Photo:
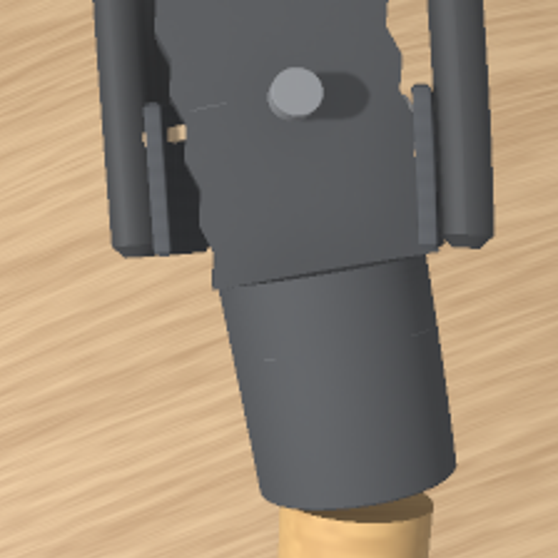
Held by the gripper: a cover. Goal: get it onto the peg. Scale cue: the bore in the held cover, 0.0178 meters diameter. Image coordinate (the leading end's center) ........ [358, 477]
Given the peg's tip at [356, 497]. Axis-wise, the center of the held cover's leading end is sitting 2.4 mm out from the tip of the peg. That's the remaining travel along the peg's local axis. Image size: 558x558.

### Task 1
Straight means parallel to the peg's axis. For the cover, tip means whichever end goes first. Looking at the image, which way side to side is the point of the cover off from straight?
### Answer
Right
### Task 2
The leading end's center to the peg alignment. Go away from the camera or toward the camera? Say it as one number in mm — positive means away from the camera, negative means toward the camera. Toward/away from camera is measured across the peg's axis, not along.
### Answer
0.0
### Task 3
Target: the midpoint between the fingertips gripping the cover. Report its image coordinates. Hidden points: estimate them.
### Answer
[304, 248]
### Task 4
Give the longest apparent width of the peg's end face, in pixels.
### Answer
153
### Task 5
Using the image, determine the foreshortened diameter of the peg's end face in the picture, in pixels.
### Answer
46
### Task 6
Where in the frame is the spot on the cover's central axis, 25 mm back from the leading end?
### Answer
[319, 257]
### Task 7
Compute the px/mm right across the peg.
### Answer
8.8
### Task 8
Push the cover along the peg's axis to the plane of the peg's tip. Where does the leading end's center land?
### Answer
[357, 497]
